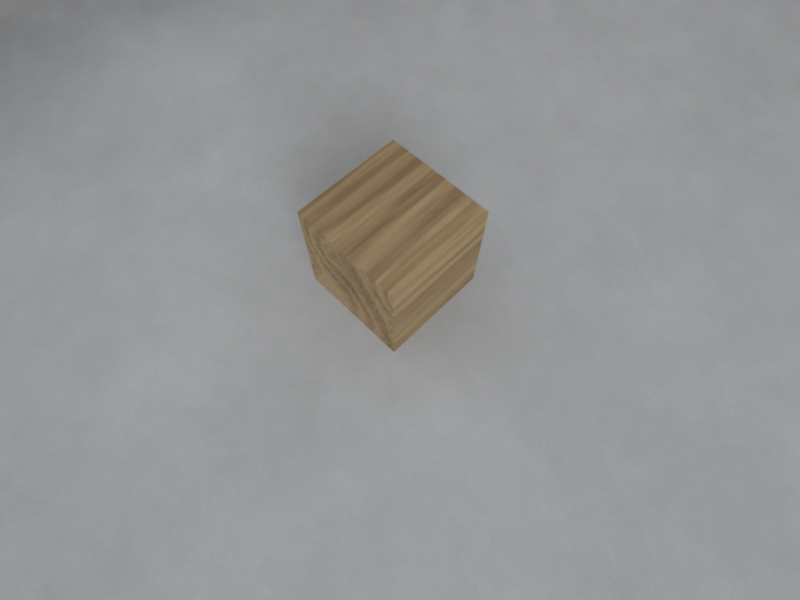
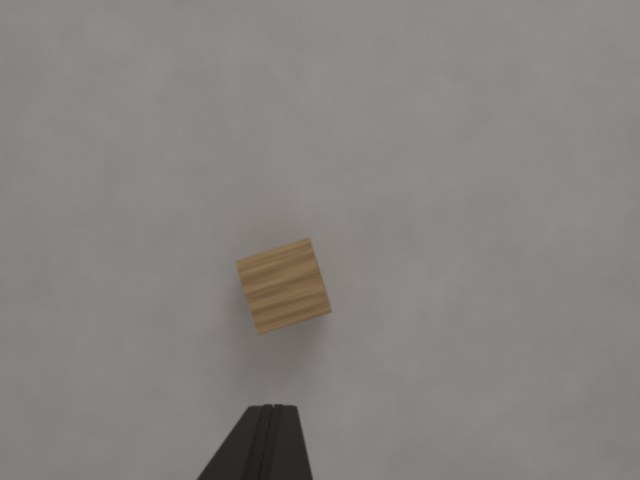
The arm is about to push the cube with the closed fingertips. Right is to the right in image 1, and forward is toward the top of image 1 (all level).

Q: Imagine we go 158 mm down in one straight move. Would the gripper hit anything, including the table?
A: Yes
